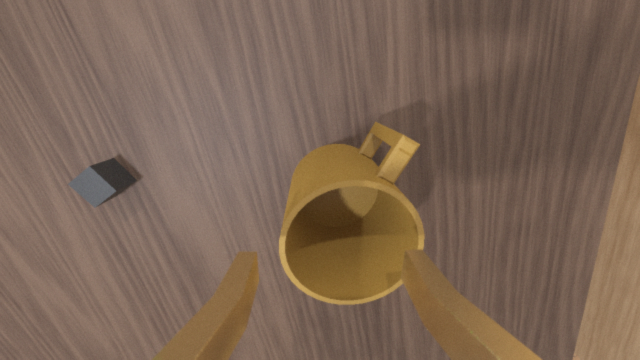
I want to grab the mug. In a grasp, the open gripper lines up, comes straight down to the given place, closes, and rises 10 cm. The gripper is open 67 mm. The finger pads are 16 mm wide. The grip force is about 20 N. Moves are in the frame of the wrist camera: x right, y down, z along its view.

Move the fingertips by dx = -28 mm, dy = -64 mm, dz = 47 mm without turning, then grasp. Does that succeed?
No
